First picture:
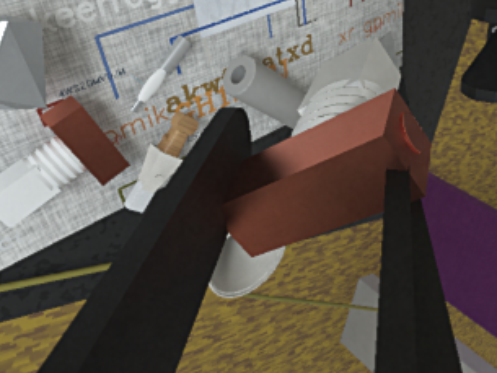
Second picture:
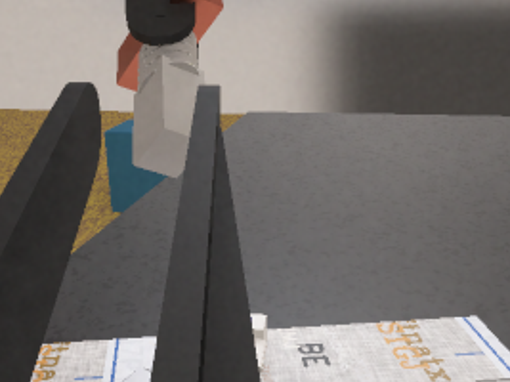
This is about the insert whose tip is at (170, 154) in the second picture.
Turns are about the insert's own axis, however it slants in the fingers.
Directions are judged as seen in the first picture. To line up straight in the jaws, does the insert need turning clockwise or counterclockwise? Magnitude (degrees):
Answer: clockwise, 32.0°
